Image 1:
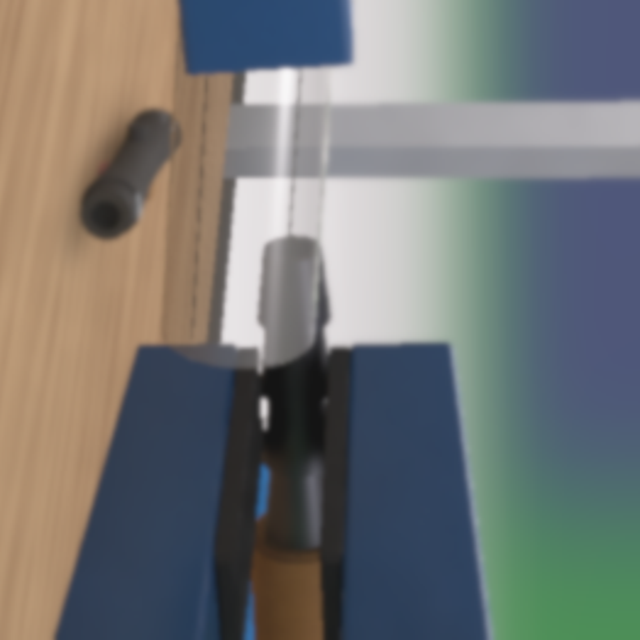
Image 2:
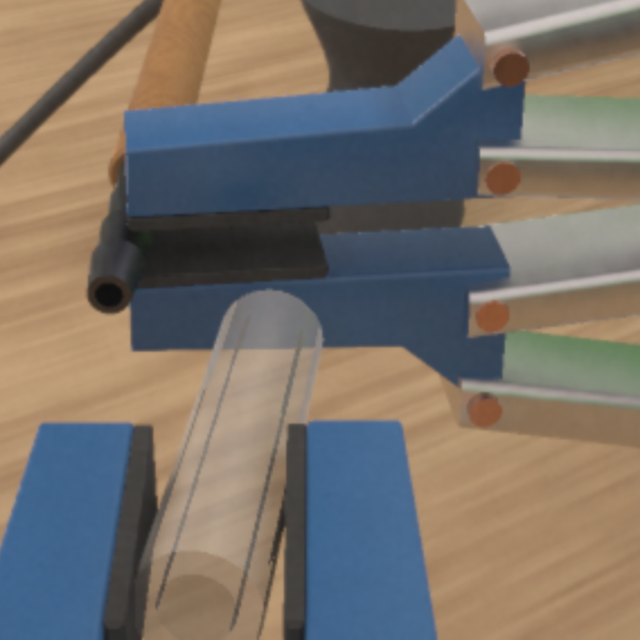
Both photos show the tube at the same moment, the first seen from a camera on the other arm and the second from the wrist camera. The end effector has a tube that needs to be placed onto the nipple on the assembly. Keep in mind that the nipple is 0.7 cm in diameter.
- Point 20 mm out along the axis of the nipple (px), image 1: [286, 41]
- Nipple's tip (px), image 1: [292, 248]
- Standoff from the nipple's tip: 2 mm
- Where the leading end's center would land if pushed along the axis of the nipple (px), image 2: [273, 324]
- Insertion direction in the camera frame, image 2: [0.04, -0.36, 0.93]
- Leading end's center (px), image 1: [237, 335]

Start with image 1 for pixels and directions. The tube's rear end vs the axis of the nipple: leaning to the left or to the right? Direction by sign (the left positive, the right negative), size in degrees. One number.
-5

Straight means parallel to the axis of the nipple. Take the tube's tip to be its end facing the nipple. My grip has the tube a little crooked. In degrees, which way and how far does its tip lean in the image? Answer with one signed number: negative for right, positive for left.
5°
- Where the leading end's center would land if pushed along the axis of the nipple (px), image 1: [238, 361]
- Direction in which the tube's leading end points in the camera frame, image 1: [-0.07, 0.98, 0.18]
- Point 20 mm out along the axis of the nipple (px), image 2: [79, 398]
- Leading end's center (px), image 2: [272, 335]

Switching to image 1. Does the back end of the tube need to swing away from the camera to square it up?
No

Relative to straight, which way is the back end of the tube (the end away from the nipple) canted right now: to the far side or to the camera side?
Far side
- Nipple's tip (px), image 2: [109, 295]
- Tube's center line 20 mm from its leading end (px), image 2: [246, 429]

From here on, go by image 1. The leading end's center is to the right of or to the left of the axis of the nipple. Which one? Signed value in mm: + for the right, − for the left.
-5

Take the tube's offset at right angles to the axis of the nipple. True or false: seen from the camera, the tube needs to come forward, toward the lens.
False

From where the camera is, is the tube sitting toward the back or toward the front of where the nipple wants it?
front
